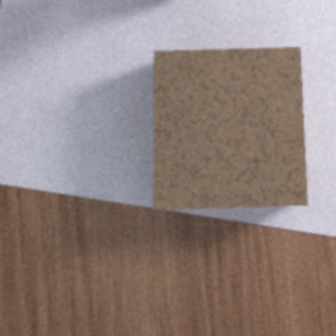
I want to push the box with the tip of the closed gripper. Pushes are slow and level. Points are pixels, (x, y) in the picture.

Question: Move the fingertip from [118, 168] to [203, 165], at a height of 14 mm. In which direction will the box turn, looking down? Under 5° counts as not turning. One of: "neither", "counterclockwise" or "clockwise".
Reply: counterclockwise
